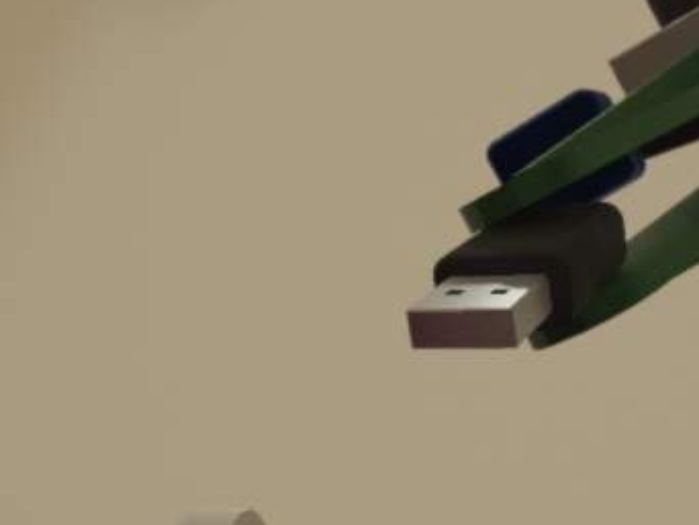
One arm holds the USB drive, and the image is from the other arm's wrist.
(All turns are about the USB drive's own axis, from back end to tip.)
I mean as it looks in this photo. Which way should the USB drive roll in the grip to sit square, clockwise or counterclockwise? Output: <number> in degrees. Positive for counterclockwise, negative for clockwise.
23
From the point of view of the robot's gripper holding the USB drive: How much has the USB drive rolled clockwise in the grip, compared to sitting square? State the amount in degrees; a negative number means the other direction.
-23
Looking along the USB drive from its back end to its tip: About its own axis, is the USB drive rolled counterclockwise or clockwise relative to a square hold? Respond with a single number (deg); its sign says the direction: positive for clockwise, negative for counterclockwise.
-23
